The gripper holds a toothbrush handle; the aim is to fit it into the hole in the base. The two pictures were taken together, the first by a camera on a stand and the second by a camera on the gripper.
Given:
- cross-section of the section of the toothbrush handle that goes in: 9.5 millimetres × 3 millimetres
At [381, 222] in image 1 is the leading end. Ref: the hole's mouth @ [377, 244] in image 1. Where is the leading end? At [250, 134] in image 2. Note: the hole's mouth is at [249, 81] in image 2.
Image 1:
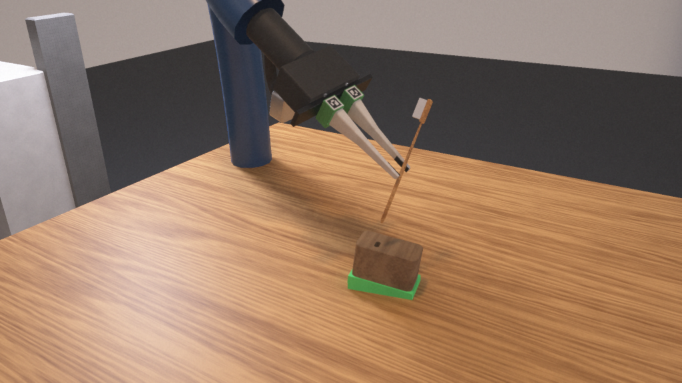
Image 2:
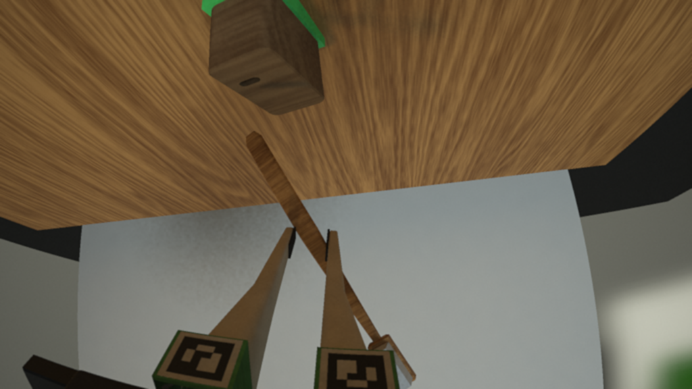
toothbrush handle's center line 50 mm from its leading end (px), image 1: [398, 179]
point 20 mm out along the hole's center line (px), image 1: [379, 228]
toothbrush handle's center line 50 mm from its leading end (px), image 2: [301, 220]
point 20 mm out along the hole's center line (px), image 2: [251, 116]
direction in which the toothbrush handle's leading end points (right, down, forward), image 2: [-0.54, -0.83, 0.17]
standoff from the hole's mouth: 28.9 mm
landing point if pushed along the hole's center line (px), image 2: [248, 83]
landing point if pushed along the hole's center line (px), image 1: [378, 245]
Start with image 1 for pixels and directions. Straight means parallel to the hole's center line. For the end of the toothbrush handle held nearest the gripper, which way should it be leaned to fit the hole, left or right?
left
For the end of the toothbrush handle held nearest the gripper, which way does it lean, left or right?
right
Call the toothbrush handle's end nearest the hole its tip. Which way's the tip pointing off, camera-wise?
Toward the camera.
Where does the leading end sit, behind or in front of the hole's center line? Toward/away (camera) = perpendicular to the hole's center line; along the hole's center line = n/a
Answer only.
in front
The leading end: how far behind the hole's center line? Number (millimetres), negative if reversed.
-1.9
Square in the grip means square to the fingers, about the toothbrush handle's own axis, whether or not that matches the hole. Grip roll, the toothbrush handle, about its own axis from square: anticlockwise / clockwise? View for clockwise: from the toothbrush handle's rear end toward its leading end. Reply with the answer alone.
anticlockwise
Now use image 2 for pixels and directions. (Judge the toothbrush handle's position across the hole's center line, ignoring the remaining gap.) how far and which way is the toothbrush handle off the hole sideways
0.8 mm left
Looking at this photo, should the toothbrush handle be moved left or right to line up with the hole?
It should be moved right.
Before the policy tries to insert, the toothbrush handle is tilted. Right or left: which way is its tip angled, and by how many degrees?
Left, 24 degrees
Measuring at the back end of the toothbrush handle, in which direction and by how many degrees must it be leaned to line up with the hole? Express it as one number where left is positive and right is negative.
+24°
